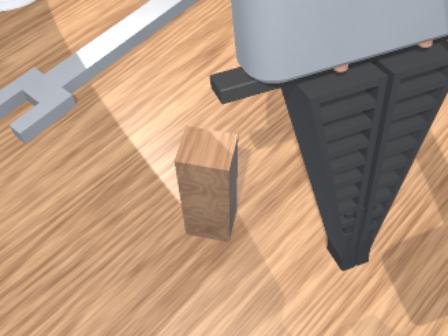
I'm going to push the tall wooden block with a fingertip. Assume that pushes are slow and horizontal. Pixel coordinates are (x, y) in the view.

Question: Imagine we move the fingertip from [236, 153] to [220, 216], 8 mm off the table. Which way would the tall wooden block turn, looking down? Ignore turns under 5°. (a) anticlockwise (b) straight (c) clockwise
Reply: c
